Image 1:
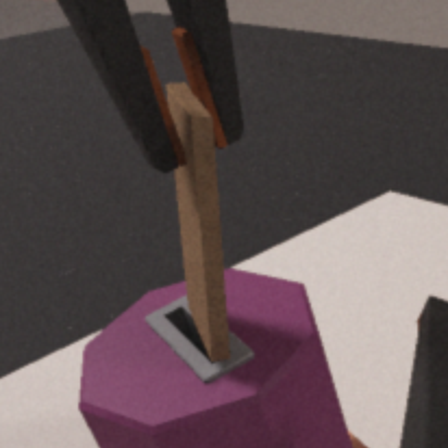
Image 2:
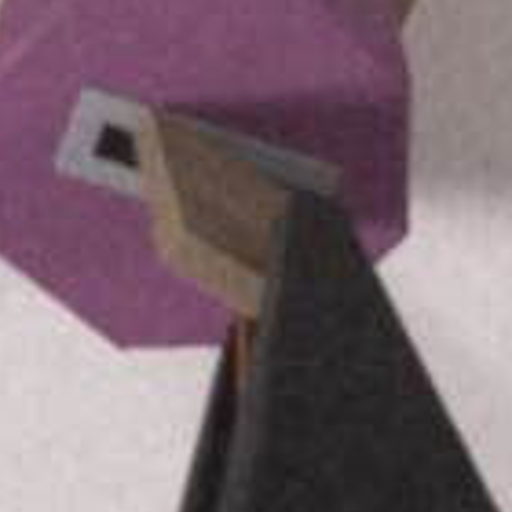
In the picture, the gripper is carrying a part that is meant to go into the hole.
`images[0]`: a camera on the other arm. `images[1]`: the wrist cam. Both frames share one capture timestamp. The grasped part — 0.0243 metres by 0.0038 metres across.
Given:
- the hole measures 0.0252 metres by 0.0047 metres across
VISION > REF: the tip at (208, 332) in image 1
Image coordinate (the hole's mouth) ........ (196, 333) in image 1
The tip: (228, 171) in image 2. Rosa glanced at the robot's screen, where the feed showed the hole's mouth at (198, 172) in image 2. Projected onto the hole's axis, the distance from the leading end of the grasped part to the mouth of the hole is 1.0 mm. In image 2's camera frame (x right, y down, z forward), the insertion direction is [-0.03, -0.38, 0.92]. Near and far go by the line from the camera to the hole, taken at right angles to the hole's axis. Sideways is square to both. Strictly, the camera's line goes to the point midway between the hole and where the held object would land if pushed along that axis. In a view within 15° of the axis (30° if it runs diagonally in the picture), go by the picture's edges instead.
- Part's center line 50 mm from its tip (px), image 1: (188, 105)
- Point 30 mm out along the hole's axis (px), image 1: (149, 217)
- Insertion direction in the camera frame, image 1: [0.18, 0.81, 0.57]
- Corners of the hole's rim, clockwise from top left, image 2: (103, 121), (303, 188), (289, 221), (91, 155)
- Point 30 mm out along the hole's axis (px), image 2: (193, 304)
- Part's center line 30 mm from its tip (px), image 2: (258, 245)
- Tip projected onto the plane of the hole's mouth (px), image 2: (228, 168)
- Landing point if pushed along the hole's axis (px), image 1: (209, 335)

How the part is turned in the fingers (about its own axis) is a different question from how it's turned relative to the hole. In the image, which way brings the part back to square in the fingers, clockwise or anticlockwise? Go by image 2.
anticlockwise

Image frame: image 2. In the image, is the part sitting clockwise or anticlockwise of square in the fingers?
clockwise

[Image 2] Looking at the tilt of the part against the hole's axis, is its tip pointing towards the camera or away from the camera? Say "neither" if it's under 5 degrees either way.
Away

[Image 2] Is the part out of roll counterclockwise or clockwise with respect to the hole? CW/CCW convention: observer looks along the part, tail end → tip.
Clockwise

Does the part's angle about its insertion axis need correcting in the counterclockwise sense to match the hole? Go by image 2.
Yes.

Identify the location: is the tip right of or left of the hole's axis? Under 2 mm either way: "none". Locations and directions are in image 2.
Right

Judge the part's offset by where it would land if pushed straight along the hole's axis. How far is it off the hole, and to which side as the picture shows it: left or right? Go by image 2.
4 mm to the right
